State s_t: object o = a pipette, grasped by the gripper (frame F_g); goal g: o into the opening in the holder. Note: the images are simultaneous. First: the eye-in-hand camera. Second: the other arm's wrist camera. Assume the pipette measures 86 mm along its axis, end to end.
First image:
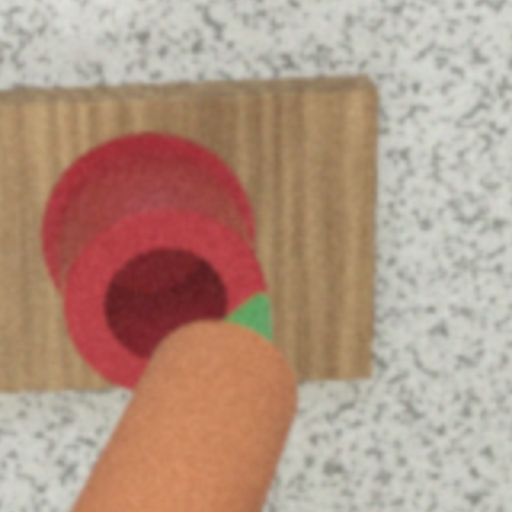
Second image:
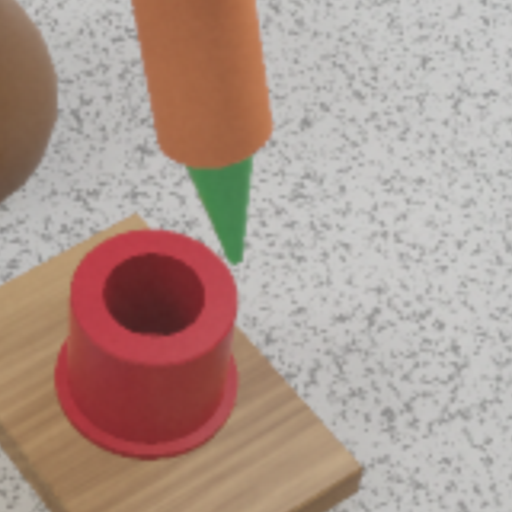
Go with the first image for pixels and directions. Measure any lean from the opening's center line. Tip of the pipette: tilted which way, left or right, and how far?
19° to the right
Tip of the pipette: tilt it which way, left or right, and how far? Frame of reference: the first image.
19° to the left
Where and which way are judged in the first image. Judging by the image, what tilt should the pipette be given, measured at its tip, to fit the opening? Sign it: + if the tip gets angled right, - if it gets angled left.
-19°
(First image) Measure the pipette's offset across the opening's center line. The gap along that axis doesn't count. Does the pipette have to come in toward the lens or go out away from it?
out
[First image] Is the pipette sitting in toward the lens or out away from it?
in
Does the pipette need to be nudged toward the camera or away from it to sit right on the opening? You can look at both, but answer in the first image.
Away from it
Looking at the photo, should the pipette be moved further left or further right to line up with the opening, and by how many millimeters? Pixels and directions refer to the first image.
Further left, 11.5 mm
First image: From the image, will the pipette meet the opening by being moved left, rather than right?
Yes
